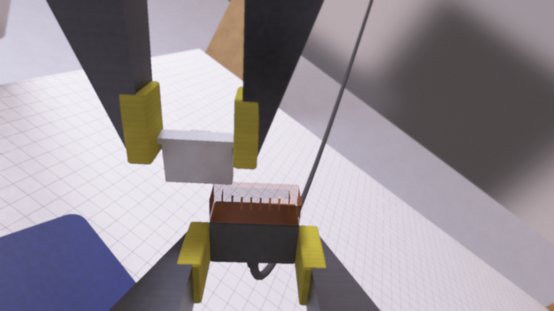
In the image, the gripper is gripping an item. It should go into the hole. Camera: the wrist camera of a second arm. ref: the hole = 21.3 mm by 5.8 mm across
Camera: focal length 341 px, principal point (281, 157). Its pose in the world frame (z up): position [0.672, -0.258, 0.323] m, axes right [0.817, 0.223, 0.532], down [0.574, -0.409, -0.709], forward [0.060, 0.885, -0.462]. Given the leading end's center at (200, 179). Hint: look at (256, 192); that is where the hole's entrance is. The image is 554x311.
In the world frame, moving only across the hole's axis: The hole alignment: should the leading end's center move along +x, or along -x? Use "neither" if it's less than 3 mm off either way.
+x
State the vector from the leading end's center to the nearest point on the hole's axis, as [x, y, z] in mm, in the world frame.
[16.5, 0.2, 9.1]
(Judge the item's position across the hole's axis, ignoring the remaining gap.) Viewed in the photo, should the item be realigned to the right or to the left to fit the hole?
Right
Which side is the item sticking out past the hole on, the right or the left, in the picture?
left
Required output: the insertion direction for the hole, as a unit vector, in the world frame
[0.48, 0.00, -0.88]
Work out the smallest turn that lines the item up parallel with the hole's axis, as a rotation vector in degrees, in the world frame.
[-4, -1, -2]
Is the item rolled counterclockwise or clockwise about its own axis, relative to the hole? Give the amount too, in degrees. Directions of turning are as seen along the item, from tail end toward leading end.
0°
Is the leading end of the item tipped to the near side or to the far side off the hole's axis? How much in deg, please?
5° to the far side
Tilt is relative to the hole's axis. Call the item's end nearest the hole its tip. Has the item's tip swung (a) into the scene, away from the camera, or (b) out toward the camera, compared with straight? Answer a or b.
a
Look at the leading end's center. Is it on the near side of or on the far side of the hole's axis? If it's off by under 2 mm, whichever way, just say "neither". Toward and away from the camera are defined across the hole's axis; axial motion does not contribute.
Far side
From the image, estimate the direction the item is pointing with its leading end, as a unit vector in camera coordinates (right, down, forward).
[-0.08, 0.86, 0.50]
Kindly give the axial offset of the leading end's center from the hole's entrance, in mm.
1.3
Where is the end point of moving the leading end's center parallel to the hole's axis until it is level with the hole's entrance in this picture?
(200, 182)
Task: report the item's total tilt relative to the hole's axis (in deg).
5
